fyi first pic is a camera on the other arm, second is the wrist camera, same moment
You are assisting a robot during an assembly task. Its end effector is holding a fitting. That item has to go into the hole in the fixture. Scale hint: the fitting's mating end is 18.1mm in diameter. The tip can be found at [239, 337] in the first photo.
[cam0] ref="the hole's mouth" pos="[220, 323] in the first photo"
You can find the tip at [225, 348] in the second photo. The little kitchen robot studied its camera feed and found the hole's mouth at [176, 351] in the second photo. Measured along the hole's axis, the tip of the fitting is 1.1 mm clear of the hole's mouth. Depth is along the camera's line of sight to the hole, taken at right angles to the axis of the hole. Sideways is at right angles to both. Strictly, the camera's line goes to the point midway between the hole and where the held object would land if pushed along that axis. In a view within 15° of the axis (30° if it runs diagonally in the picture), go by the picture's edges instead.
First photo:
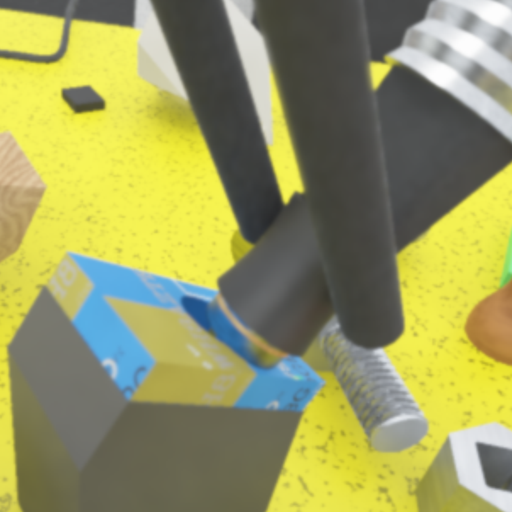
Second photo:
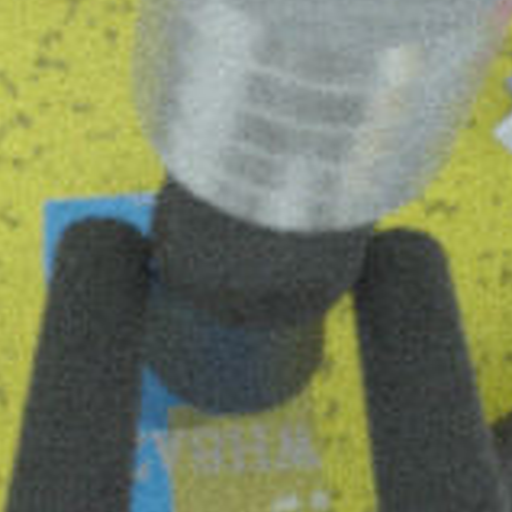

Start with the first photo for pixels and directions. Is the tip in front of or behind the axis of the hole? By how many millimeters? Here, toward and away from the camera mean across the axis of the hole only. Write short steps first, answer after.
The first photo: tip at [239, 337], hole at [220, 323]
The second photo: tip at [225, 348], hole at [176, 351]
Let g be the gap along the axis, d the offset away from the first photo's camera, and s the offset to the right in the first photo
s ≈ 4.7 mm
In the first photo it looks 0.0 mm out along the axis: 0.96 g + 0.29 d - 0.01 s = 0.0
In the second photo it looks 0.0 mm out along the axis: 0.38 g + 0.79 d + 0.48 s = 0.0
Solving: g = 1.1 mm, d = -3.4 mm
Answer: 3.4 mm in front
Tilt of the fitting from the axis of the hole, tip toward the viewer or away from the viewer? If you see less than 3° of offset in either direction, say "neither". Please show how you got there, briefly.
If it were straight, the fitting would be seen about 73° from end-on
It's seen about 71° from end-on
Its back end leans 73 - 71 = 2° toward the viewer, so its tip points away from the viewer
Answer: neither
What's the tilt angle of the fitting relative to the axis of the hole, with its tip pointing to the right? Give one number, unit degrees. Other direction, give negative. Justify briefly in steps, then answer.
Tip at [239, 337]
50 mm back along its center line: [429, 135]
If it were straight, that would be at [400, 117]
The difference has a component of 34.0 px to the right
At about 5.99 px/mm, that's 34.0 / 5.99 = 5.7 mm
Its back end leans asin(5.7 / 50) = 7° that way, so its tip points to the left
Answer: -7
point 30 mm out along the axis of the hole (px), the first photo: [306, 202]
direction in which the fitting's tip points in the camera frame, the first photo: [-0.57, 0.73, 0.37]
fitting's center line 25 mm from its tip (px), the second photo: [252, 249]
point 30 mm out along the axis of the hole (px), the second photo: [167, 239]
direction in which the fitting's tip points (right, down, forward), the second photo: [-0.06, 0.55, 0.83]
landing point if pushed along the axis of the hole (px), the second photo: [225, 351]
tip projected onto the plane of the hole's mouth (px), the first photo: [236, 341]
